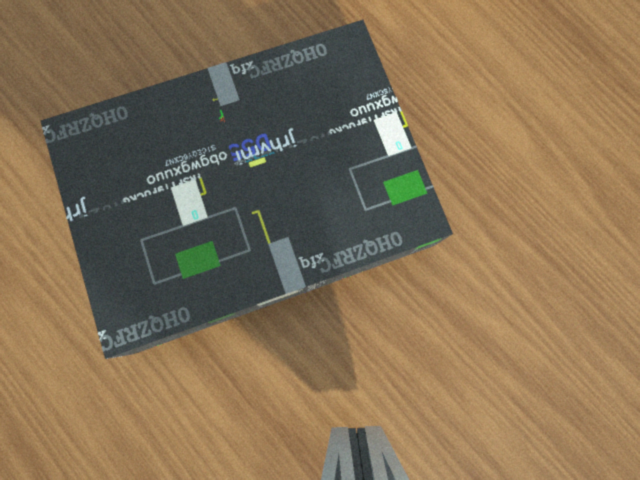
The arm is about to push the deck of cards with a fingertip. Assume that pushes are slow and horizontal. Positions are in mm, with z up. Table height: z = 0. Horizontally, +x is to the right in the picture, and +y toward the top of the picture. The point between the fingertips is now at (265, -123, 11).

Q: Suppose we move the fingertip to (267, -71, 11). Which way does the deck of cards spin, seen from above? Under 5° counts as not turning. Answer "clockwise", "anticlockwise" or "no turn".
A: anticlockwise
